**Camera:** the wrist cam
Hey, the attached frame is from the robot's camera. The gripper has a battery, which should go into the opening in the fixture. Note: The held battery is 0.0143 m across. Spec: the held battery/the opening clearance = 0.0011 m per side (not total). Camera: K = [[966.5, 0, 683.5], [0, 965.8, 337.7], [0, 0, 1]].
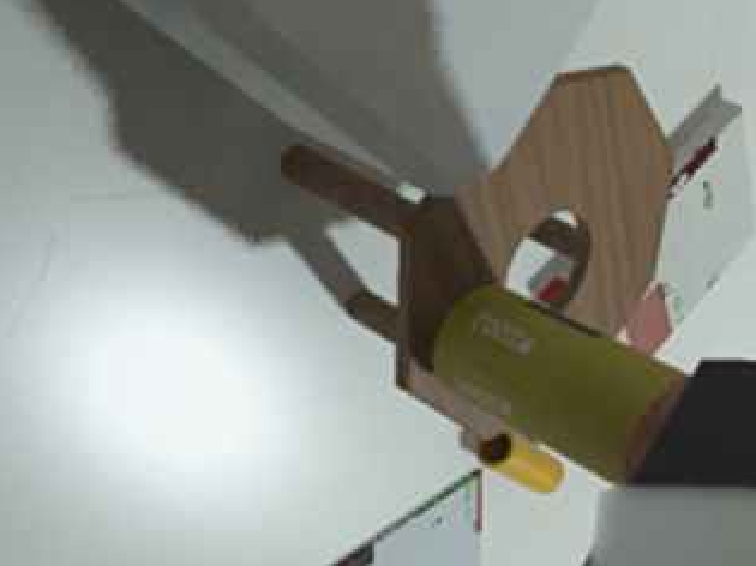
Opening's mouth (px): (550, 271)
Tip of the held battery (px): (477, 339)
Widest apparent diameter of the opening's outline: 125 px
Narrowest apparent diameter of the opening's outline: 72 px
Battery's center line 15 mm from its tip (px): (569, 387)
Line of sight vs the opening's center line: 55°
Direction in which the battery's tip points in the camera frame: [-0.80, -0.36, 0.48]
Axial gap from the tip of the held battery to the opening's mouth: 2.0 mm
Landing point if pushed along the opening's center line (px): (465, 332)

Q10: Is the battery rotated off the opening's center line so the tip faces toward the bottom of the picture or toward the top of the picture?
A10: Down

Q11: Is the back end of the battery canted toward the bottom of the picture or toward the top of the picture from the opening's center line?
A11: Up

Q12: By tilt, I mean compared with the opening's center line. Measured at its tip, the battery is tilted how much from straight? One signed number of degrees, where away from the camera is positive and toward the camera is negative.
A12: +3°

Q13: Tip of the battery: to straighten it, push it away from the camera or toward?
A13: Toward

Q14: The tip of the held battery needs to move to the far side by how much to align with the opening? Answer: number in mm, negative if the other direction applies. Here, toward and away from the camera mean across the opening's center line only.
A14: 9.3

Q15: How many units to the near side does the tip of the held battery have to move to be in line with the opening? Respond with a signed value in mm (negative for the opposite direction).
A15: -9.3
